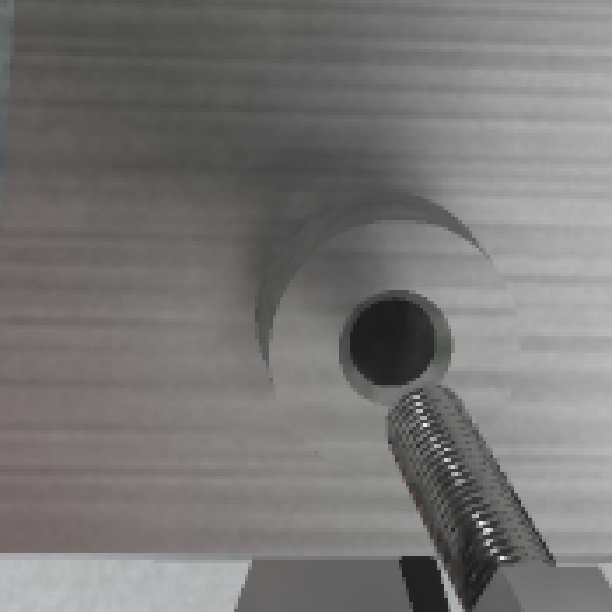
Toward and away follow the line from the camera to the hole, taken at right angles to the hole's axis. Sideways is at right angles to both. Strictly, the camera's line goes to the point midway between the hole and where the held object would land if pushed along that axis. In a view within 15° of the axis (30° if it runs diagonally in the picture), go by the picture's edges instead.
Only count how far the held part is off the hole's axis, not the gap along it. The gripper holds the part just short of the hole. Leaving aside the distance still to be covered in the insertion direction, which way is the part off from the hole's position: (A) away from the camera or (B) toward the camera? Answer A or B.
A
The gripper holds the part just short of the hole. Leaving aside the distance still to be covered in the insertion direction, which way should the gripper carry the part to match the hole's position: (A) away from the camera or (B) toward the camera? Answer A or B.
B
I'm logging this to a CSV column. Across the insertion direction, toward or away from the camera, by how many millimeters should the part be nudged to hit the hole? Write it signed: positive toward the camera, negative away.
0.9
